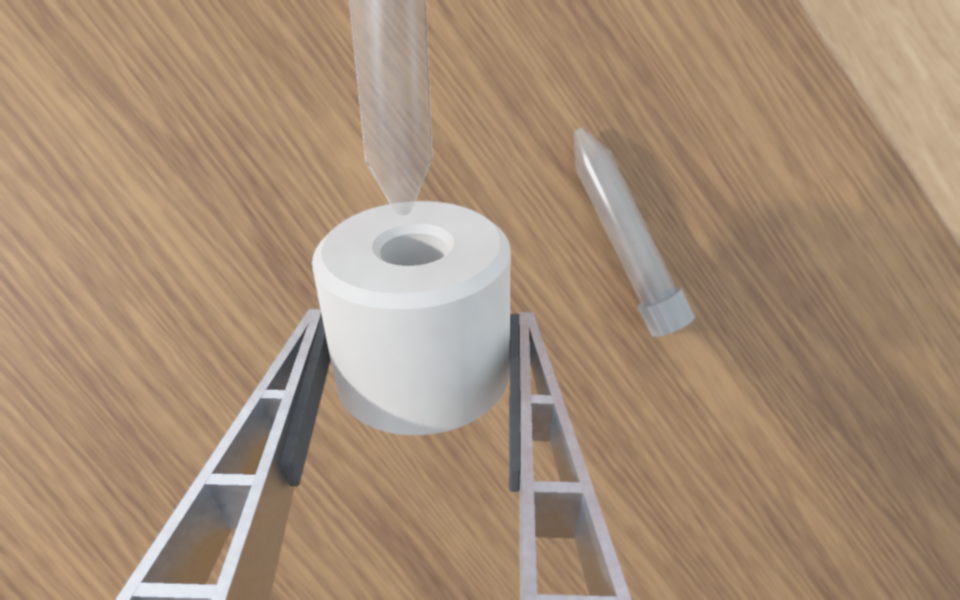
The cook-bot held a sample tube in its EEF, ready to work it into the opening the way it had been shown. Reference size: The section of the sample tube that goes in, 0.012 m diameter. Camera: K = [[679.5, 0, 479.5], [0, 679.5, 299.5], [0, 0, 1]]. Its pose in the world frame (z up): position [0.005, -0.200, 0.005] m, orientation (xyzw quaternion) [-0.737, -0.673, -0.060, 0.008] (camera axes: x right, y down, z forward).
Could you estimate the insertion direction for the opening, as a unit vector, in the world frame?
[0.85, 0.00, -0.52]

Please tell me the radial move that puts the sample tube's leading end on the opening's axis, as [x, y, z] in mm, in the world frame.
[0.6, 1.3, 1.0]

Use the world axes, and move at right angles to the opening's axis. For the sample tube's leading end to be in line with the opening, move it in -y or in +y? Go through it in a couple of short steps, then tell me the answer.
Move right ≈ 1.3 mm, along [0.00, 1.00, 0.00]
Move away from the camera ≈ -1.2 mm, along [-0.52, 0.00, -0.85]
y: 1.3 × 1.0 + -1.2 × 0.0 = 1.3 mm
So: +y

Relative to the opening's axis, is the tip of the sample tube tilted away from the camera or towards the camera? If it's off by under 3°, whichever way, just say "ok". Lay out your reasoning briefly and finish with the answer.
If it were straight, the sample tube would be seen about 62° from end-on
It's seen about 62° from end-on
Its rear end leans 62 - 62 = 0°
So: ok

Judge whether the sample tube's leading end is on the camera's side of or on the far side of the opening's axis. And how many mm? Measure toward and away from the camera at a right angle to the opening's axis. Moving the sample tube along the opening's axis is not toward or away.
far side, 1.2 mm

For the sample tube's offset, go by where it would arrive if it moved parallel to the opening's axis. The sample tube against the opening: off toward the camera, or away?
away

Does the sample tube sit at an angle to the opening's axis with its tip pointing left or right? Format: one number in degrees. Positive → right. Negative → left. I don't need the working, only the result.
-1

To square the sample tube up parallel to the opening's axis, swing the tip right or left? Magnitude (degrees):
right, 1°

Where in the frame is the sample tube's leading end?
(402, 211)

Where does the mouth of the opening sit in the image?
(413, 243)

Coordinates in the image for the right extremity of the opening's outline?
(446, 240)

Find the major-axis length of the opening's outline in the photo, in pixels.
68 px

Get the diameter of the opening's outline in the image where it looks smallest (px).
34 px

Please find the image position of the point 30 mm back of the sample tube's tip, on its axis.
(391, 47)

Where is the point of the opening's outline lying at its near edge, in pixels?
(414, 261)

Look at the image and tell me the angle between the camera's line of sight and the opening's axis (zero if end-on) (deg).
59°

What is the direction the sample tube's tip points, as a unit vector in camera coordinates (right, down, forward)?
[0.00, 0.82, 0.58]

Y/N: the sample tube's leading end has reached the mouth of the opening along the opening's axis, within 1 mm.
no

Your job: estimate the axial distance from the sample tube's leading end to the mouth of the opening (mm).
6.5 mm

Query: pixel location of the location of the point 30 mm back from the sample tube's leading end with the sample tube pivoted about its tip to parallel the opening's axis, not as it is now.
(386, 47)

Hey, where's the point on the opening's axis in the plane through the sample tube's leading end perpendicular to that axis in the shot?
(410, 214)

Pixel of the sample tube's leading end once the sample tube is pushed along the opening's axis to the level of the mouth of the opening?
(405, 241)
